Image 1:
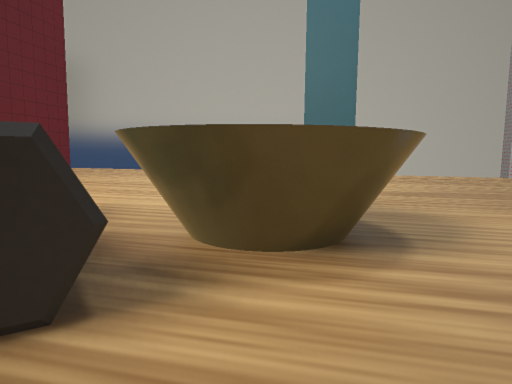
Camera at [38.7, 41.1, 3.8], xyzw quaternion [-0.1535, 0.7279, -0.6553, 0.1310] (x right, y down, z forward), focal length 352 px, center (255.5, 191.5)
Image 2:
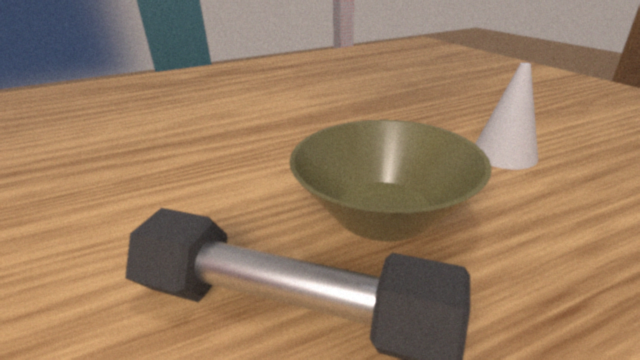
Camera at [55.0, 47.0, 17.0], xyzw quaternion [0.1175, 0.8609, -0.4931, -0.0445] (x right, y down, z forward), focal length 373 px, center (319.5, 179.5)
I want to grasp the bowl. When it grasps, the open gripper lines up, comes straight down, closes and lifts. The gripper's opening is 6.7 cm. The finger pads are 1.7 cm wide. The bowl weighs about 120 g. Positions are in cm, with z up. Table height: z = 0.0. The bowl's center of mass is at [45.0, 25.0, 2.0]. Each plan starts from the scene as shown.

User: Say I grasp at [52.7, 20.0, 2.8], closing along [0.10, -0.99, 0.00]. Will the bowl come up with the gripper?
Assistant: No.

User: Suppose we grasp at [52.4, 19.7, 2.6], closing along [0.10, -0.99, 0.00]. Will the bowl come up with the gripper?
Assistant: No.
